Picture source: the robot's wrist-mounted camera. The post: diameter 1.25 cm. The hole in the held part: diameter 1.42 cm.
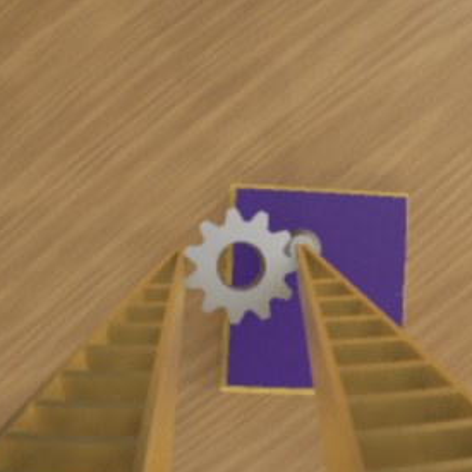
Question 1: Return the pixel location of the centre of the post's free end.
(302, 248)
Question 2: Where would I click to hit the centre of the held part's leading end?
(238, 264)
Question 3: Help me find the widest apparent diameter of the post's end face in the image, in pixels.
26 px
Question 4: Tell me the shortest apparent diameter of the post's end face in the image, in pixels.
26 px
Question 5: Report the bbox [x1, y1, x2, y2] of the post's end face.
[289, 235, 315, 261]
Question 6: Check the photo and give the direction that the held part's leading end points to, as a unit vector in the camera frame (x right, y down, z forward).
[-0.05, 0.04, 1.00]
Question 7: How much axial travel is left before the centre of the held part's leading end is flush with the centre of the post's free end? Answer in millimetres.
Unclear from nearly end-on: probably 0 to 12 mm. A side view would help.
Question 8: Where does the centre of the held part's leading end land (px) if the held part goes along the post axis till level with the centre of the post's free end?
(238, 264)
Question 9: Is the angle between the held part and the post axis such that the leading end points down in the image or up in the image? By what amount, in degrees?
Up, 2°
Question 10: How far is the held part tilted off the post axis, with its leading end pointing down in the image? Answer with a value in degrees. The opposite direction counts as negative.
-2
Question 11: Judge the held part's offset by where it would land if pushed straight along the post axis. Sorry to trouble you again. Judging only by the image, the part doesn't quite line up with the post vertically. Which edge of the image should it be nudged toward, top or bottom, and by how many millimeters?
Top, 5.3 mm
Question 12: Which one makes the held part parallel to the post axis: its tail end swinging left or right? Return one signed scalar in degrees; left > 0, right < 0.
3
